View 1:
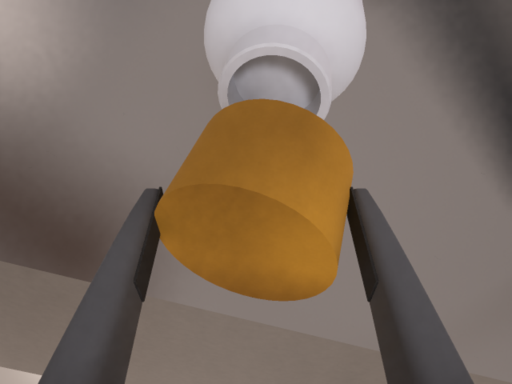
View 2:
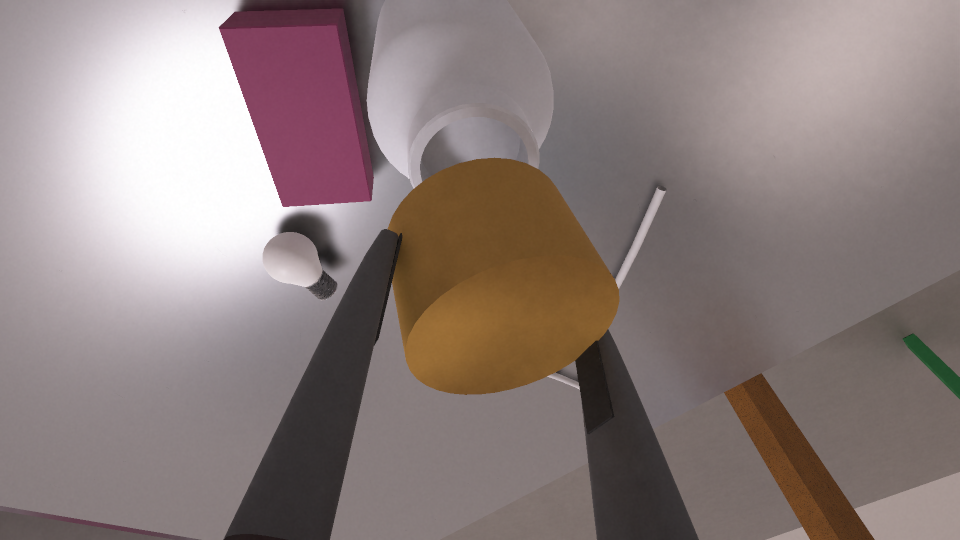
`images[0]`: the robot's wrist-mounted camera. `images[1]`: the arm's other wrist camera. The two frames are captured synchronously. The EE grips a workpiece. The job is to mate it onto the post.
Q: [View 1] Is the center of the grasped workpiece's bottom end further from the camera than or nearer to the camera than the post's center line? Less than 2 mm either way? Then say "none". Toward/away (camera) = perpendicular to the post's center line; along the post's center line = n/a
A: none

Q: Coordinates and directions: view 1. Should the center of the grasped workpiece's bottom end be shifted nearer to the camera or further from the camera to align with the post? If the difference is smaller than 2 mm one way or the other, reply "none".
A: none

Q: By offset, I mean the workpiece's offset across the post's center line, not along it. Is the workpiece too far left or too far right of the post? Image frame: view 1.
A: right

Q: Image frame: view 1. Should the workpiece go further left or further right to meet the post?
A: left

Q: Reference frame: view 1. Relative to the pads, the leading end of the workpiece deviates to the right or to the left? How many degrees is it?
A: 16° right

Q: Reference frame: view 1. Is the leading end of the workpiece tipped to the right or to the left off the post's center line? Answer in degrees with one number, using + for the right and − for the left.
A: 9

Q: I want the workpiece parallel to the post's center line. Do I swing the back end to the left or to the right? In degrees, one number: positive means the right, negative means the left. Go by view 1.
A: 9

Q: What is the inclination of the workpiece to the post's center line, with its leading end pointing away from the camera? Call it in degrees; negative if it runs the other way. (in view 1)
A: -1

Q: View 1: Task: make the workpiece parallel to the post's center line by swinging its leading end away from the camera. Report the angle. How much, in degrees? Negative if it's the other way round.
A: 1
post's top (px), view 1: x=273, y=99
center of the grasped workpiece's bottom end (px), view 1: x=274, y=165
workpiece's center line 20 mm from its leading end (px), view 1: x=255, y=215
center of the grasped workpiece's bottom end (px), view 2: x=477, y=235
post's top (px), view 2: x=474, y=168
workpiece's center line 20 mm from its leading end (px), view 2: x=499, y=294
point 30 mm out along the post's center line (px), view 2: x=487, y=227
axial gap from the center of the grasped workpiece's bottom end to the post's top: 35.2 mm
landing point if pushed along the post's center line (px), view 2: x=464, y=165
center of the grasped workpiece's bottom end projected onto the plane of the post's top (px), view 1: x=283, y=99
